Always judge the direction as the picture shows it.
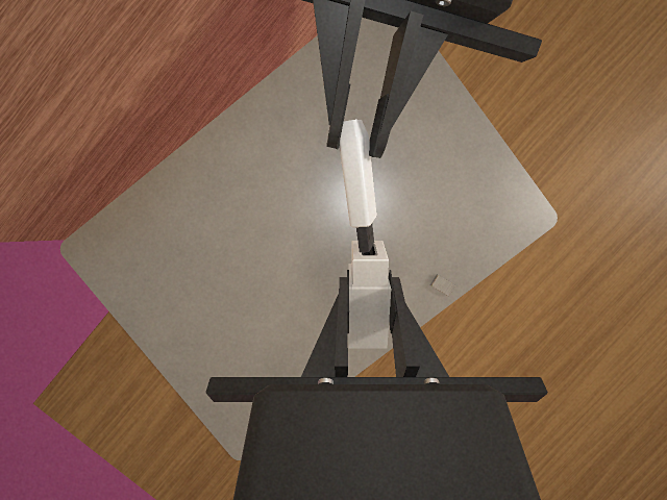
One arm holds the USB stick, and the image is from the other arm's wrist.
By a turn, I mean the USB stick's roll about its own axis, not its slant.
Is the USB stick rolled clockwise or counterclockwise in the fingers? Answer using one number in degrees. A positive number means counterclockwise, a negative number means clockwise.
-20.3
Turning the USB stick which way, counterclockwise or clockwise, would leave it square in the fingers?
counterclockwise
